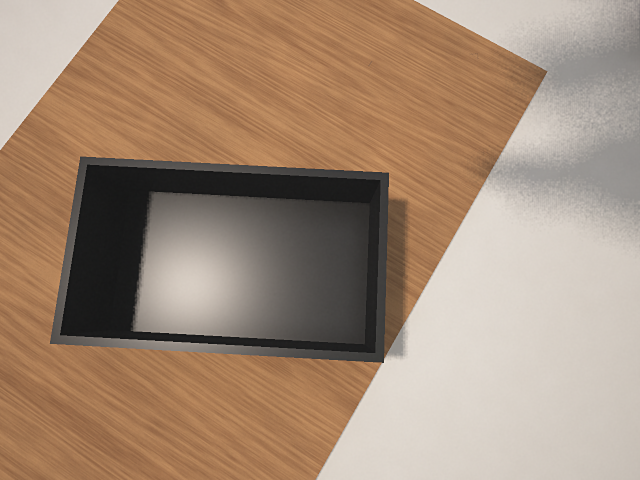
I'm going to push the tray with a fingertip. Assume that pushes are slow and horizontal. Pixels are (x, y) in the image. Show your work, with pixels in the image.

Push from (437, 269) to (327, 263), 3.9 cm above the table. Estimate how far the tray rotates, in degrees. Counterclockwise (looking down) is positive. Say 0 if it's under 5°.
Center of mass: (238, 262)
Looking along the push, its line passes 0.1 cm left of the center of mass.
That leaves almost no lever to turn it.
Answer: 0
